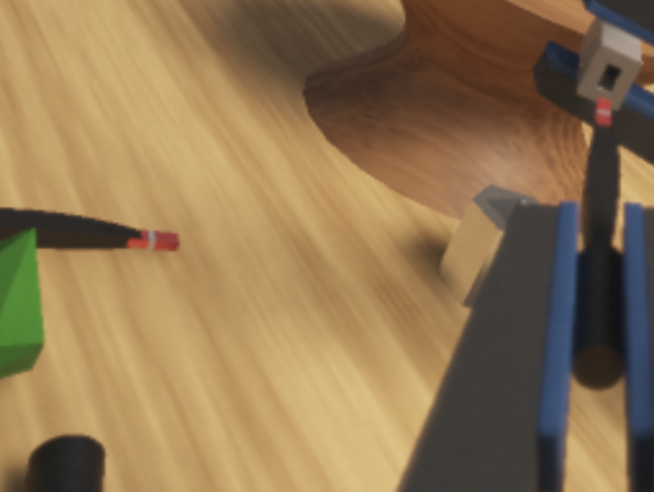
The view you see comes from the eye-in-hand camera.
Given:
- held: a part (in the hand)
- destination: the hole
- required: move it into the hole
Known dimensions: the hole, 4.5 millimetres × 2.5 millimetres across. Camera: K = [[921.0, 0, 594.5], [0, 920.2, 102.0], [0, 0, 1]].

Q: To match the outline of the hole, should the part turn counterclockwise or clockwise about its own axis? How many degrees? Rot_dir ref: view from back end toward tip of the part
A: Can't tell exactly from this view: somewhere between 24° clockwise and 4° counterclockwise. I'd look again from closer, or from another side.

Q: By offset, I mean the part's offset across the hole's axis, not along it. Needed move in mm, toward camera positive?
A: 4 mm

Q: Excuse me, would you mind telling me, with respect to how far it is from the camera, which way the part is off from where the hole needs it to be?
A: Too far from the camera

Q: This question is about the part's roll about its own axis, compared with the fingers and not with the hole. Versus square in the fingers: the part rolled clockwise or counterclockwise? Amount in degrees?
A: Unclear from this view: somewhere between 31° clockwise and 4° clockwise. A closer look or another angle would help.

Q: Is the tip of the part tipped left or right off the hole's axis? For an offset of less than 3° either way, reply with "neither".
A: neither

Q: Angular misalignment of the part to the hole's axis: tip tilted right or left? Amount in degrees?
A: 0°

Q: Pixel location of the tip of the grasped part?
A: (602, 109)

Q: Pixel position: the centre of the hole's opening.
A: (609, 78)

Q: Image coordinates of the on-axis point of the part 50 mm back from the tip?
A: (599, 285)

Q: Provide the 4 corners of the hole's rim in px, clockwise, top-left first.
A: (608, 63), (621, 70), (610, 92), (596, 86)

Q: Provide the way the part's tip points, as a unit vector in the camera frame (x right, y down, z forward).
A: [0.01, -0.40, 0.92]

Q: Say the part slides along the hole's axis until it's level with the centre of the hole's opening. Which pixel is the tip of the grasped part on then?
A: (602, 98)

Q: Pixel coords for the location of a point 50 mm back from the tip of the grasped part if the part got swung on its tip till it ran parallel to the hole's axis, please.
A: (599, 285)
